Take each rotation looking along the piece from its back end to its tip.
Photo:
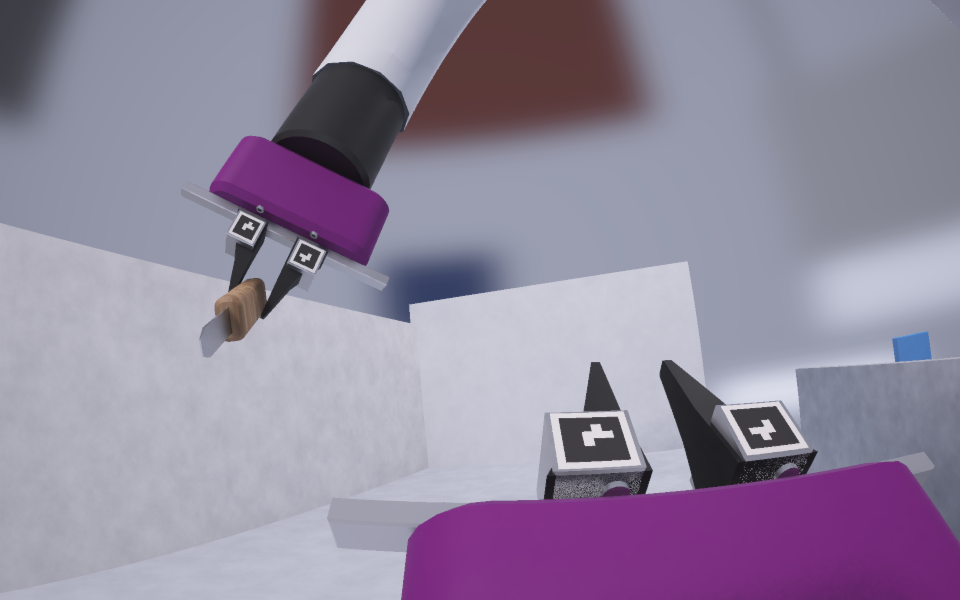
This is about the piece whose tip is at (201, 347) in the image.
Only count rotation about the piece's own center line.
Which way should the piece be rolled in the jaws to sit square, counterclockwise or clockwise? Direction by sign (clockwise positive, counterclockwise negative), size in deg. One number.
-31
